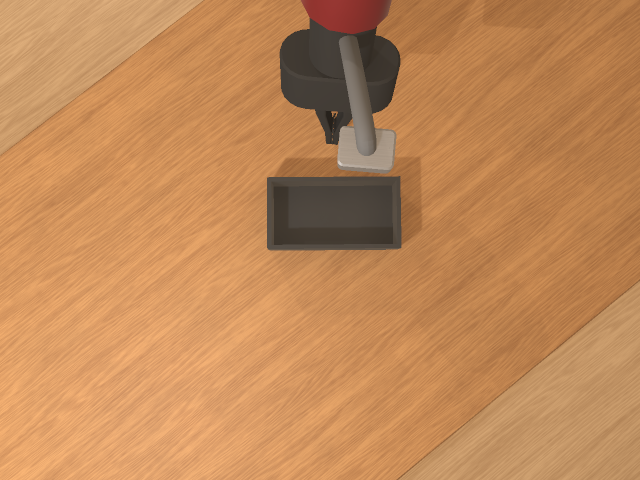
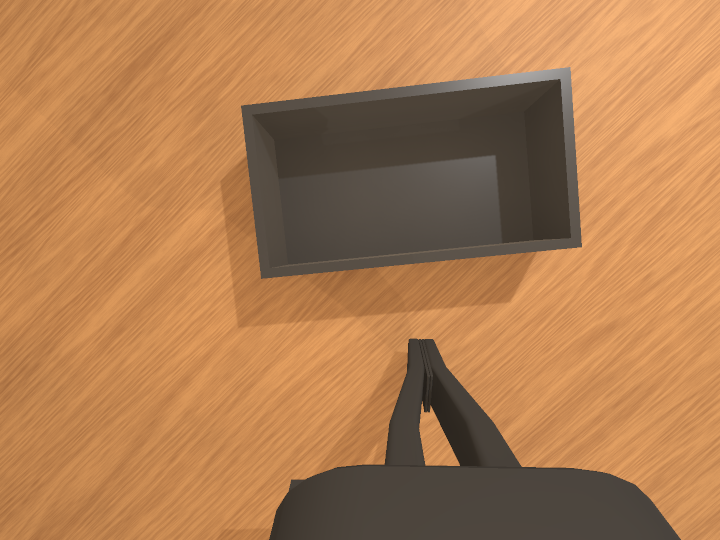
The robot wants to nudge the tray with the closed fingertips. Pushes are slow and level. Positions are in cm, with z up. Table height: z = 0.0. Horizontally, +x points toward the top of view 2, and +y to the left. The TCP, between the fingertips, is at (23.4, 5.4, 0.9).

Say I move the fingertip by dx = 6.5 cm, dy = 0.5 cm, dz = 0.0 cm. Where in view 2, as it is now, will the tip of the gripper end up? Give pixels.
(410, 220)

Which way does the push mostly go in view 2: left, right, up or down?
up

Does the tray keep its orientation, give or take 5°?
Yes

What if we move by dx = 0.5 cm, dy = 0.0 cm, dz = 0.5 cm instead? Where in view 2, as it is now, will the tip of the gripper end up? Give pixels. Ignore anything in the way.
(421, 349)

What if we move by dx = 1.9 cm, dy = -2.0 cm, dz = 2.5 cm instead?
(479, 328)
